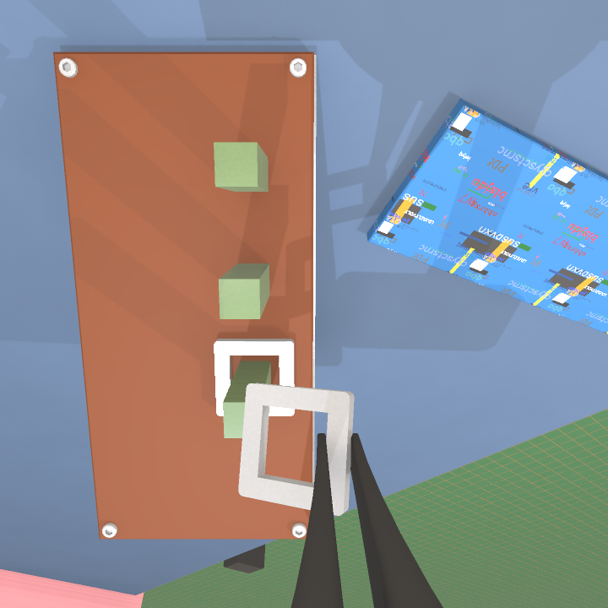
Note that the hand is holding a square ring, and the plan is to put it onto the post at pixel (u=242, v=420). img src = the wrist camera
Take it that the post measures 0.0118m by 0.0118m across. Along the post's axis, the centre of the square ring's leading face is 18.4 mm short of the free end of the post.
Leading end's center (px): [298, 443]
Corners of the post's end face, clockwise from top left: [222, 402], [261, 402], [262, 438], [224, 438]
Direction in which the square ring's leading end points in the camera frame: [0.40, 0.13, 0.91]
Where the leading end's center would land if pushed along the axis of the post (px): [299, 414]
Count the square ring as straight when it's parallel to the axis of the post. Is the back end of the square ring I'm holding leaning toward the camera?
Yes.
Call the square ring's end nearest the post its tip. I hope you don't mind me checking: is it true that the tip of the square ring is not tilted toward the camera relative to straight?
Yes
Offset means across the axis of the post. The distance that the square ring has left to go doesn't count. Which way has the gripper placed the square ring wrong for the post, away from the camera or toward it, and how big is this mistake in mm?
Toward the camera, 5 mm.
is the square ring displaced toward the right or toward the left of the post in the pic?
toward the right
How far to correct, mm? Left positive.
17 mm
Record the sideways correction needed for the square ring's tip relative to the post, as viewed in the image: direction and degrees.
Left, 26°
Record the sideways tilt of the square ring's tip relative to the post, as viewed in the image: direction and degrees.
Right, 26°
